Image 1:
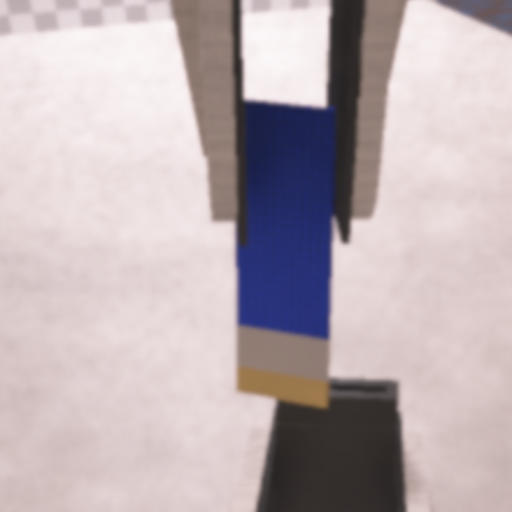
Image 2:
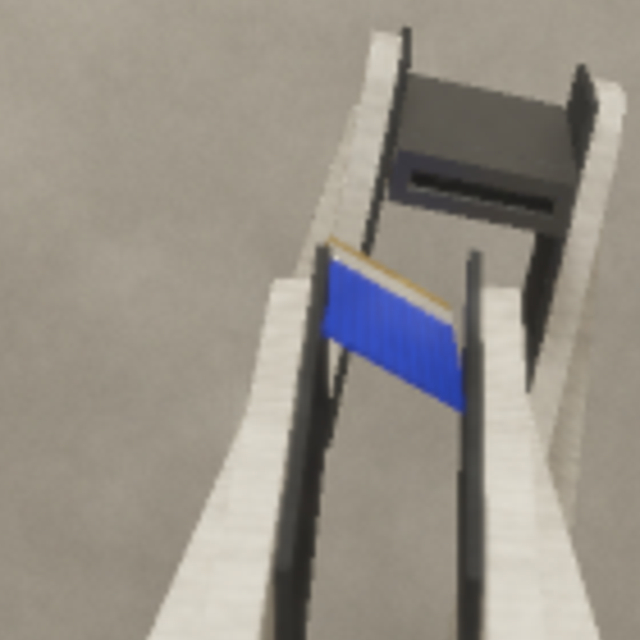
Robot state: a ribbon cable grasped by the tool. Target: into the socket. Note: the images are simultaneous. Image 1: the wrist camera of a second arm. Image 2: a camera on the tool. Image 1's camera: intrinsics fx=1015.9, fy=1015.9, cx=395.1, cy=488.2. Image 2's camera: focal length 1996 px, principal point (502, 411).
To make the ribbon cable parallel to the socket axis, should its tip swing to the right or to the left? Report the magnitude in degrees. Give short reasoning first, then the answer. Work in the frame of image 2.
Tip at (387, 273)
30 mm back along its center line: (391, 342)
If it were straight, that would be at (378, 395)
The difference has a component of 12.6 px to the right
At about 11.67 px/mm, that's 12.6 / 11.67 = 1.1 mm
Its tail end leans asin(1.1 / 30) = 2° that way, so its tip points to the left
Answer: right, 2°

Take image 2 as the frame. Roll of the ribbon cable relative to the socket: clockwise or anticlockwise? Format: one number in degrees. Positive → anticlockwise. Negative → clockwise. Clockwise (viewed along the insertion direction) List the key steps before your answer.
Across its tip, its midline runs from (327, 238) to (447, 307)
Matched to the socket, that would run from (319, 259) to (455, 286)
So it's rolled about 19° clockwise
Answer: -19

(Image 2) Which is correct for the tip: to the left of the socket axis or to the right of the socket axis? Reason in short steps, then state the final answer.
Tip at (387, 273), socket at (483, 194)
Gap along the axis ≈ 3.1 mm
Pushed straight in, it lands at (388, 262)
Its miss has a component of 93.4 px to the left
Scale that way ≈ 9.95 px/mm
Offset = 93.4 / 9.95 = 9.4 mm
Answer: left

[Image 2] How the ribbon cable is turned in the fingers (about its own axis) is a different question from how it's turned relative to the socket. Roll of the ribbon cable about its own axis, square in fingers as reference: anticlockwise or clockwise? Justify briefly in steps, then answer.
Across its tip, its midline runs from (327, 238) to (447, 307)
Square in the fingers, that would run from (318, 270) to (457, 275)
So it's rolled about 28° clockwise
Answer: clockwise

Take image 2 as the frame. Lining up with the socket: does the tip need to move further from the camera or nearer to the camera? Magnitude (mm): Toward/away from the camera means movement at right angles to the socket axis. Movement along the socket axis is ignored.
nearer, 7.4 mm

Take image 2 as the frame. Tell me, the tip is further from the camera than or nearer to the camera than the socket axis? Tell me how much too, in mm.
further, 7.4 mm

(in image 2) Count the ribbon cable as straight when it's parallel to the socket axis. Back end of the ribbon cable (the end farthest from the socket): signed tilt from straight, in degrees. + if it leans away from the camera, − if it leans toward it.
-9°

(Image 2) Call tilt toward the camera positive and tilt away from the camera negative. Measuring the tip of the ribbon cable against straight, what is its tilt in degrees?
-9°
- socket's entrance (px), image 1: (337, 386)
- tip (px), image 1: (282, 398)
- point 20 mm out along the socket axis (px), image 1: (341, 264)
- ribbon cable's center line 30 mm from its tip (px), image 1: (284, 184)
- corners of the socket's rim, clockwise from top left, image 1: (290, 382), (385, 386), (385, 391), (290, 387)
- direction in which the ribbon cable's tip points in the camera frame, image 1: [-0.06, 0.89, 0.46]
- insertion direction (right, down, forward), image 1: [-0.06, 0.80, 0.60]
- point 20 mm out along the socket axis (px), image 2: (486, 263)
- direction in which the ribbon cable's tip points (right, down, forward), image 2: [-0.07, -0.26, 0.96]
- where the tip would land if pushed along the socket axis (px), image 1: (282, 417)

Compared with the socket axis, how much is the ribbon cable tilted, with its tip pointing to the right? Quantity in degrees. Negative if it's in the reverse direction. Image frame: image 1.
-1
